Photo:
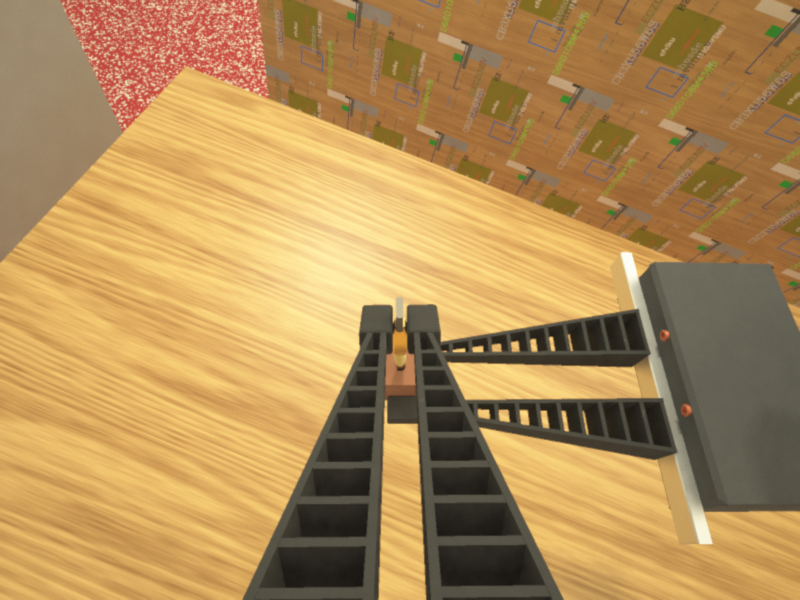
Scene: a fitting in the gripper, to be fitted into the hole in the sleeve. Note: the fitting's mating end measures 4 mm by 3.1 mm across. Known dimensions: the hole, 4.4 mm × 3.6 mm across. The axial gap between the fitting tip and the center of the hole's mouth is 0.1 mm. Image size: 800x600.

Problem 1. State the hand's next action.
It's lined up and straight, so guide it straight in.

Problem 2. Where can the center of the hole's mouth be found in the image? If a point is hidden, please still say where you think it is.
[400, 366]

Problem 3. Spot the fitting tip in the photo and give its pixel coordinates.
[400, 366]

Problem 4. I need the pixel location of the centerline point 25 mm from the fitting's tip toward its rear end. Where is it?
[400, 342]

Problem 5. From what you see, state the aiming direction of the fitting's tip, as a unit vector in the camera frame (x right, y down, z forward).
[0.00, 0.47, 0.89]

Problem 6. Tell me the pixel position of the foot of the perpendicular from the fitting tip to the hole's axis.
[400, 366]

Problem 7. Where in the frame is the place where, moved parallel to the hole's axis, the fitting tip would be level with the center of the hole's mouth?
[400, 366]

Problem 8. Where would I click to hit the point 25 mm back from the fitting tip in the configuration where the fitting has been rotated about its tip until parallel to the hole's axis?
[400, 342]
